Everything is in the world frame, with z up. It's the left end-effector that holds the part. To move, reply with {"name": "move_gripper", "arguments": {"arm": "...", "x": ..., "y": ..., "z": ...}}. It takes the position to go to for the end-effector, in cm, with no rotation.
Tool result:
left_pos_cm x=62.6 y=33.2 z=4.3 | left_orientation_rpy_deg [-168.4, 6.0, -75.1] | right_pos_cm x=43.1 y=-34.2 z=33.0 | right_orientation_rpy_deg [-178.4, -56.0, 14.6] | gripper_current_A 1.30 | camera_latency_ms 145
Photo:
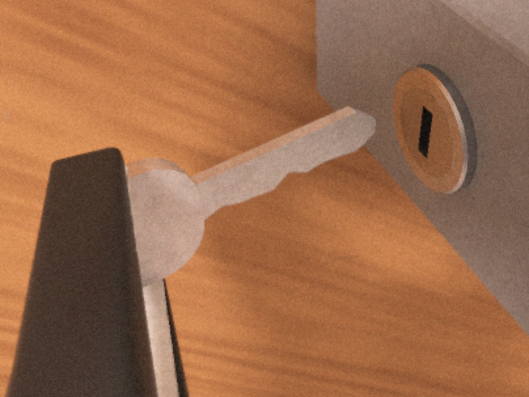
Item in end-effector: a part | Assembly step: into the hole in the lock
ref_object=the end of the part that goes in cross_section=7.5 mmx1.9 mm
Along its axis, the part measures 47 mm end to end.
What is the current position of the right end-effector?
x=43.1 y=-34.2 z=33.0
